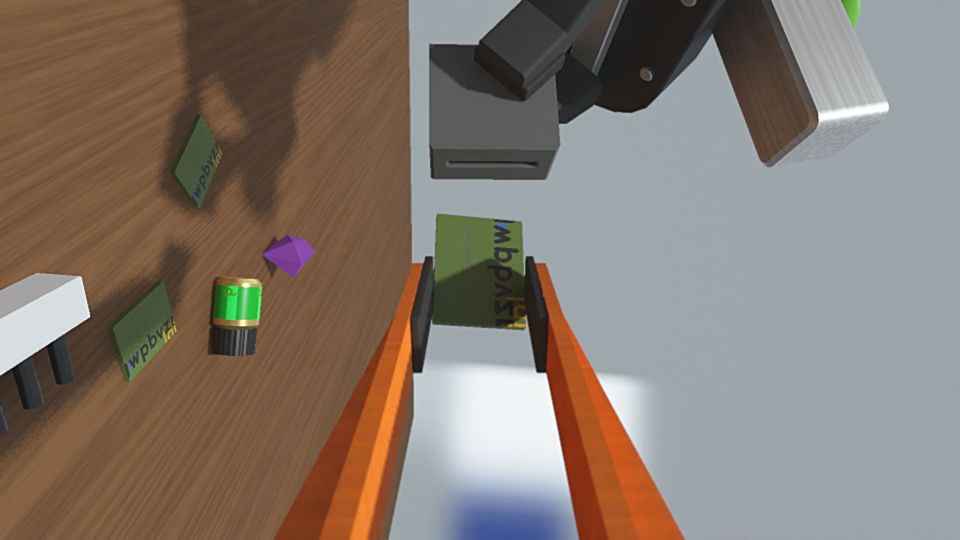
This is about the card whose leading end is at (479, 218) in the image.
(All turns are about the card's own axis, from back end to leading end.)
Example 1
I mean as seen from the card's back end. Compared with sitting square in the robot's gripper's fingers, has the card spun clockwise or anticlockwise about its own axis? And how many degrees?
clockwise, 10°
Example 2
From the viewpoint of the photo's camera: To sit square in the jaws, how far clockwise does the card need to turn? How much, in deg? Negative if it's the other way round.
-10
